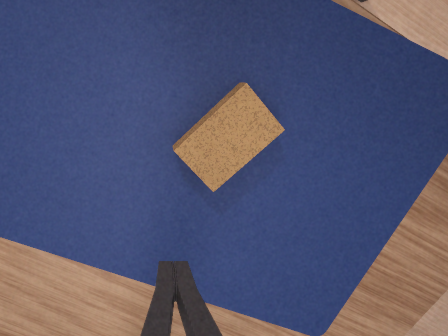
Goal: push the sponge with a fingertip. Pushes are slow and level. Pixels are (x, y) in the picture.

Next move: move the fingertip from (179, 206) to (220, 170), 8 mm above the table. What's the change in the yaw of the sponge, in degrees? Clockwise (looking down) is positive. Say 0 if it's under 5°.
-16
